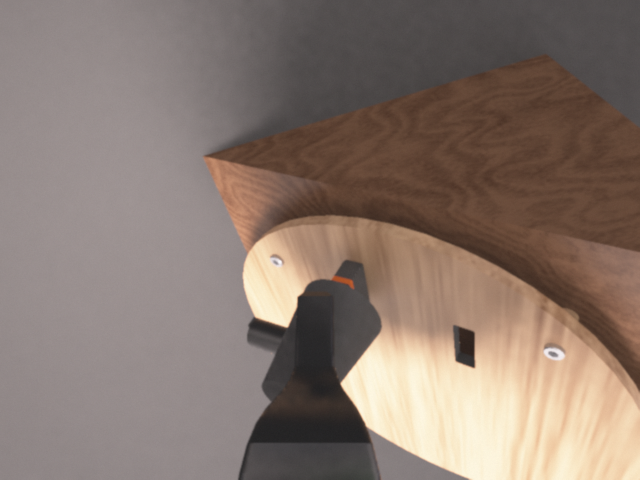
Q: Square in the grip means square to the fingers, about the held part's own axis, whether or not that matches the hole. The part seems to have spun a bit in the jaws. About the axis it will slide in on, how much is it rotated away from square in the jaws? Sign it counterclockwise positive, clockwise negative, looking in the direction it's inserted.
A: 14°
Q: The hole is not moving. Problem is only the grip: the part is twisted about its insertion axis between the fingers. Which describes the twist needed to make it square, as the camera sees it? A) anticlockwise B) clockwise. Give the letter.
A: B
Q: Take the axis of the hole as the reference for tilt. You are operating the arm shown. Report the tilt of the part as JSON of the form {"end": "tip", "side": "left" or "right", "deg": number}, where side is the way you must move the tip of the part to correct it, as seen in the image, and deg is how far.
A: {"end": "tip", "side": "right", "deg": 3}
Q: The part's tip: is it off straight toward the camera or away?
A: Away, by 5°.
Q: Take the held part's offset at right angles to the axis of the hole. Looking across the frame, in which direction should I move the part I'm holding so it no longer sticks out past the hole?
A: To the right.
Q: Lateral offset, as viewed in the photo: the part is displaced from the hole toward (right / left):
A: Left
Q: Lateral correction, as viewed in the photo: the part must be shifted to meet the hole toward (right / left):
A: Right
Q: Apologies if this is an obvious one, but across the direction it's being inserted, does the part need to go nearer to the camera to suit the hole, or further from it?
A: further
